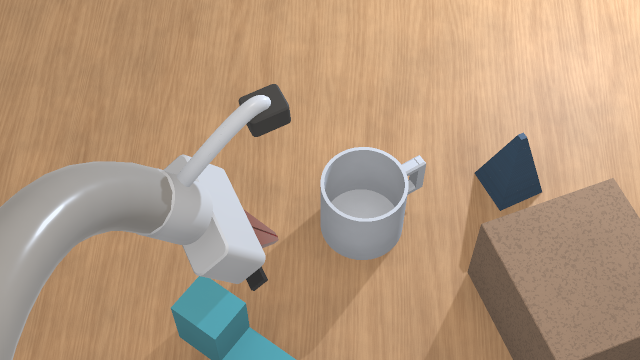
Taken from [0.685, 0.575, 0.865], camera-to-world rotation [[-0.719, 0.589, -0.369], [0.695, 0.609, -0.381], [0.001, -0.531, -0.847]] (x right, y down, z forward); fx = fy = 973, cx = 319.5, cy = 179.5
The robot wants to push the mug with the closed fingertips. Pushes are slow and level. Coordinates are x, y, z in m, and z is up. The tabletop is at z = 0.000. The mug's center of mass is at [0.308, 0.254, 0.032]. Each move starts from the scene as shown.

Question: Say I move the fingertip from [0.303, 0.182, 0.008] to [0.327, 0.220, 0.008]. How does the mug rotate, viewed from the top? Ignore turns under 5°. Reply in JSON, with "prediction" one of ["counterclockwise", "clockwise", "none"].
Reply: {"prediction": "counterclockwise"}

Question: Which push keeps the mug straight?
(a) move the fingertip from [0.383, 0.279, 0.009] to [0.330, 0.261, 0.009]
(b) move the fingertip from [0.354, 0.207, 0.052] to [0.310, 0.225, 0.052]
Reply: (a)
